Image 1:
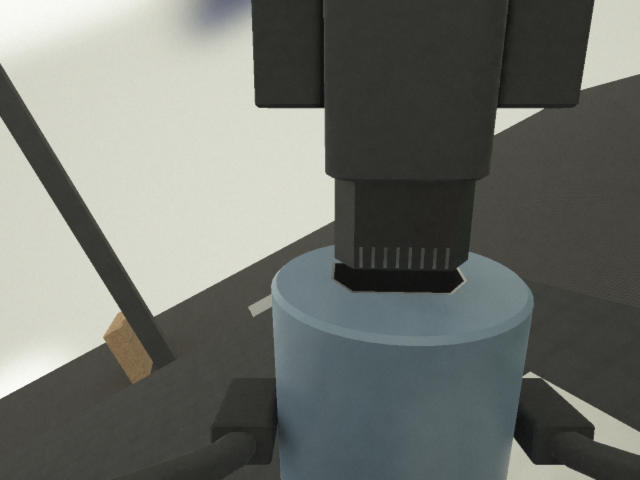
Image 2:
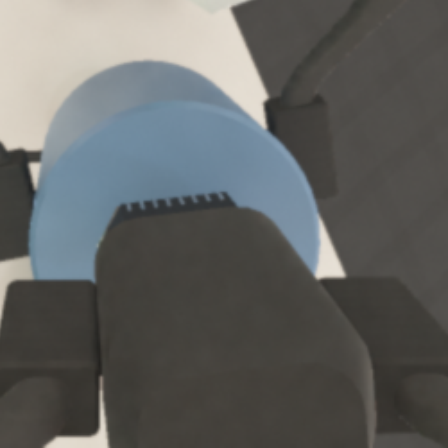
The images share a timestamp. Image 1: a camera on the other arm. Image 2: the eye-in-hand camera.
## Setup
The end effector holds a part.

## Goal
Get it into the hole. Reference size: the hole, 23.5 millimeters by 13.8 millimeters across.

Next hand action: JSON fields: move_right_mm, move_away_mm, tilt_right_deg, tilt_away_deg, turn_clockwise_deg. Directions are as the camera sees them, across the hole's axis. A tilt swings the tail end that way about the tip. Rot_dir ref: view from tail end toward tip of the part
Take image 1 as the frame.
{"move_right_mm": -0.2, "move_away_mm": 2.6, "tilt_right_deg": 0, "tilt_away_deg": 0, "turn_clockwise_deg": -1}
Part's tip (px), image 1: (399, 257)
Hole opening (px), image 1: (397, 277)
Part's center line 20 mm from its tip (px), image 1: (405, 140)
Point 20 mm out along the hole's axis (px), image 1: (402, 168)
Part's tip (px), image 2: (177, 239)
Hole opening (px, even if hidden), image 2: (175, 244)
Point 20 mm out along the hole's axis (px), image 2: (193, 297)
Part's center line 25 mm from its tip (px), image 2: (203, 309)
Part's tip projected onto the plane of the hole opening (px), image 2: (173, 228)
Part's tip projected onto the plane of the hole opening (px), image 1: (398, 282)
